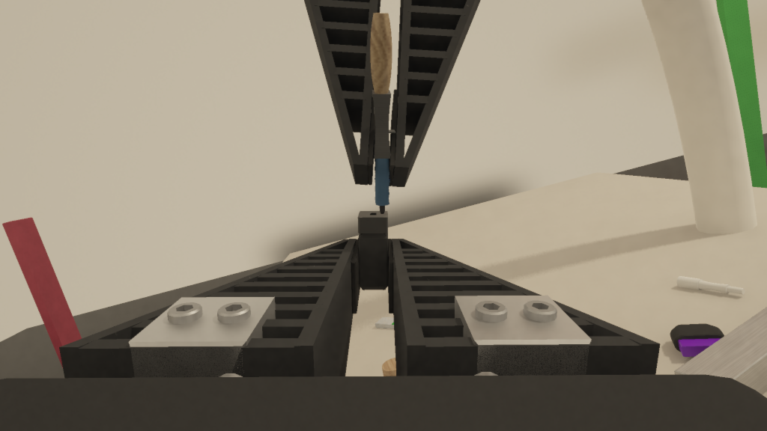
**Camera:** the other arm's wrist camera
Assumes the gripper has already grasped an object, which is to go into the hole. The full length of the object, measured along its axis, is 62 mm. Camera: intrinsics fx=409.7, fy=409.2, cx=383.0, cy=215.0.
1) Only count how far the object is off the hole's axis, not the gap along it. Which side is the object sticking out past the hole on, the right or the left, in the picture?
right

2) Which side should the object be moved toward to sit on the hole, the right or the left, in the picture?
left

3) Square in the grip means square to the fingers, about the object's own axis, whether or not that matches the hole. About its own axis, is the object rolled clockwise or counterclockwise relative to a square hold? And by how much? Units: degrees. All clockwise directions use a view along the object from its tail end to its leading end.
Hard to tell from this view: probably between 13° clockwise and 33° counterclockwise. I'd look again from closer, or from another side.

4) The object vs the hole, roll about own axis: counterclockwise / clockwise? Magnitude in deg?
Can't tell exactly from this view: somewhere between 6° clockwise and 40° counterclockwise. A closer look or another angle would help.

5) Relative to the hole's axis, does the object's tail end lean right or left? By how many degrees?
0°

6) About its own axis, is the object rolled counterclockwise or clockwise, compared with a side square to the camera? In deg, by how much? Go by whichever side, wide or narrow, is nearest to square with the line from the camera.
Unclear from this view: probably between 14° clockwise and 32° counterclockwise. I'd look again from closer, or from another side.

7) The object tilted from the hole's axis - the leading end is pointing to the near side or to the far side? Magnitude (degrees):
far side, 16°
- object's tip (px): [382, 212]
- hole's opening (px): [373, 214]
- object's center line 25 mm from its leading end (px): [381, 142]
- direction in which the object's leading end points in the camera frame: [0.00, 0.89, 0.46]
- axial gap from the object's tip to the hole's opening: 1.1 mm
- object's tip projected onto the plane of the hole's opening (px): [382, 215]
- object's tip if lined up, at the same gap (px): [373, 211]
